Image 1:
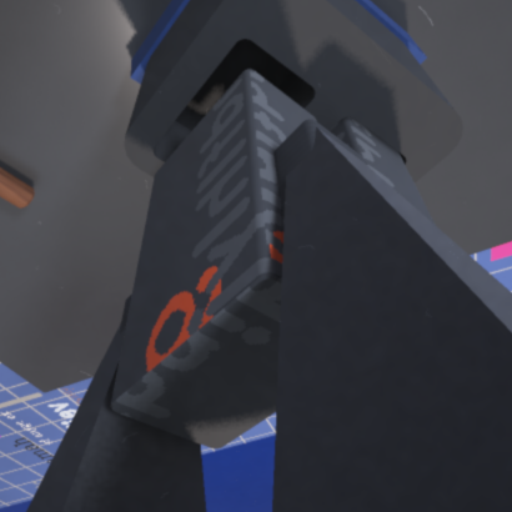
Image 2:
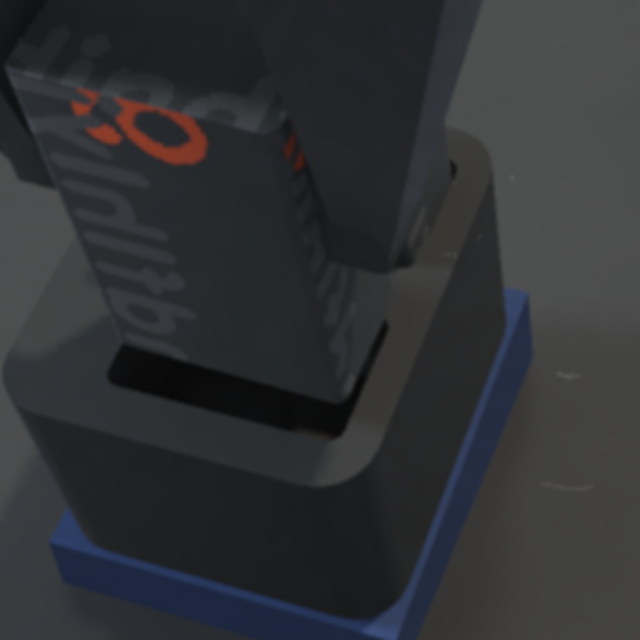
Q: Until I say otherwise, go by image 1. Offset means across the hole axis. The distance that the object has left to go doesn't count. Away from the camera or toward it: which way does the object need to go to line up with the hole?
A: toward

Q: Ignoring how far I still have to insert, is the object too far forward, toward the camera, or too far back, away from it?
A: It's too far back.

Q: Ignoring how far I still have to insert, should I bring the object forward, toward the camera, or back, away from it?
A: I should bring it forward.
